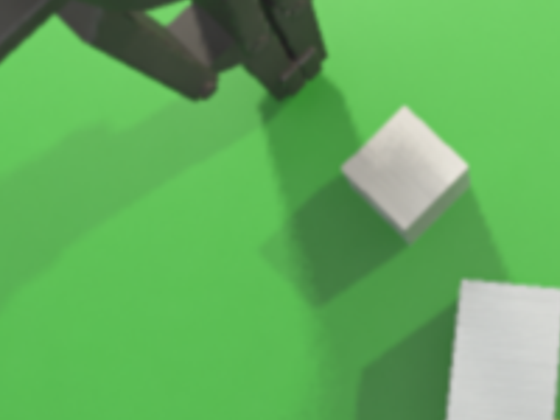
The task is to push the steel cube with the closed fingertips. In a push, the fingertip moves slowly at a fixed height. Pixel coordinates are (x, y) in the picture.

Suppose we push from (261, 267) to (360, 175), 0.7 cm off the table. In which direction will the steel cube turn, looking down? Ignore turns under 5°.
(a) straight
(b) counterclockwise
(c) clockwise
c
